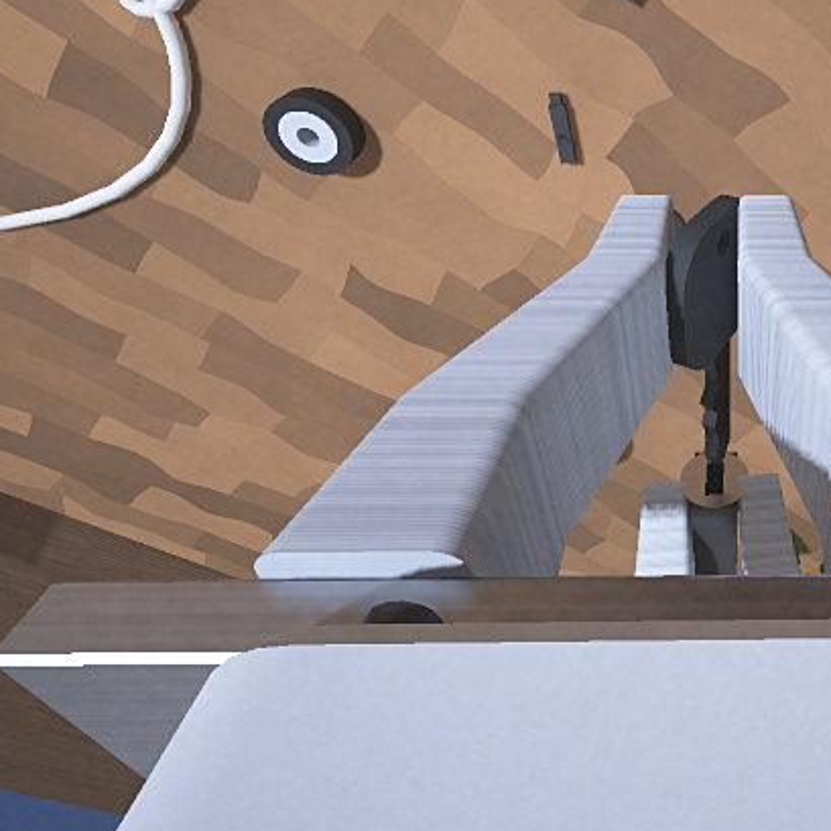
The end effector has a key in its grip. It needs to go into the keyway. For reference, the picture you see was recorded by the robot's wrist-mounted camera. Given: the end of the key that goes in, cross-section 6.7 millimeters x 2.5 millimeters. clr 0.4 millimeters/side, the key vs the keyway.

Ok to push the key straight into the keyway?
Not yet. Roll the key 25 degrees anticlockwise, as seen from its tail end. Then slide it straight in.
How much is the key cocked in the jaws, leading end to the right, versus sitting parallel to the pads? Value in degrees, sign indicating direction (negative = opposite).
-1
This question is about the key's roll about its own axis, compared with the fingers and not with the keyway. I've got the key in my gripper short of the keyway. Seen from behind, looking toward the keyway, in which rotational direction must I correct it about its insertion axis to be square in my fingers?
Counter-clockwise
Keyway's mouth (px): (714, 478)
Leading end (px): (716, 458)
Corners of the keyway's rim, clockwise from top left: (706, 462), (724, 462), (723, 495), (704, 495)
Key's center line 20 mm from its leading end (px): (714, 373)
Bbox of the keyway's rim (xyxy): [704, 462, 724, 495]
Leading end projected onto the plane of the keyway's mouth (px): (716, 478)
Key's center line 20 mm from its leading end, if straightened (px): (714, 375)
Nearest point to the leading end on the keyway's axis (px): (714, 458)
